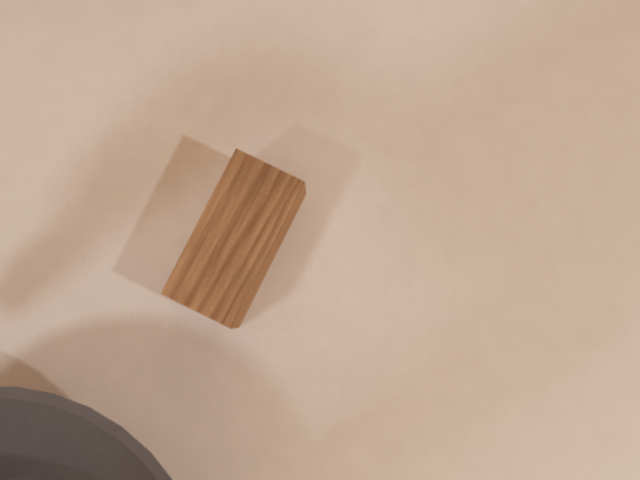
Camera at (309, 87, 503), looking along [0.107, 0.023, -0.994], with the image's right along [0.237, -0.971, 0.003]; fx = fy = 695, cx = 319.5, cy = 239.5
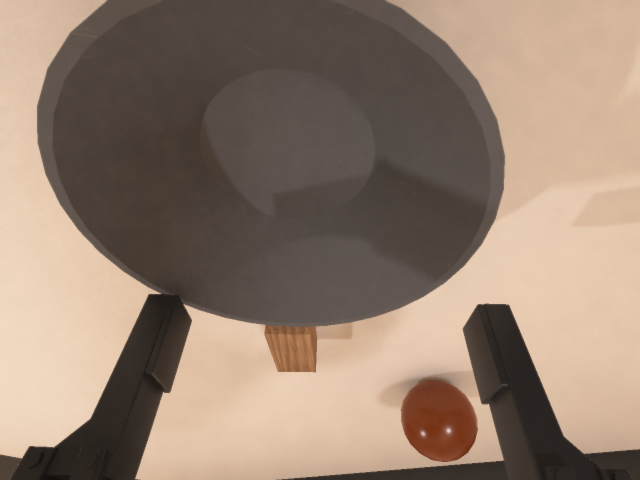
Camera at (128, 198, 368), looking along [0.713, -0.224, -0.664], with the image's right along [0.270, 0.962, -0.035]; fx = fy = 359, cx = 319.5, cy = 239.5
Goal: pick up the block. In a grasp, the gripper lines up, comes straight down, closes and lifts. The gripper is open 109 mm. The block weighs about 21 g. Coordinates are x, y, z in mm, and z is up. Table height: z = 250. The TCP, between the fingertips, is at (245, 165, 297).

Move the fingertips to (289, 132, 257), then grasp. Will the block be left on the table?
Yes

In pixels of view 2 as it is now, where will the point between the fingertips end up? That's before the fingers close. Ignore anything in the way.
(291, 295)

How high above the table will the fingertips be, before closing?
7 mm

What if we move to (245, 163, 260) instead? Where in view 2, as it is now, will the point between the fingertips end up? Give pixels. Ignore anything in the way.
(325, 241)

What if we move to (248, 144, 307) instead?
(275, 343)

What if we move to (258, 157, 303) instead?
(315, 343)

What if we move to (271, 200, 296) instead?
(423, 330)
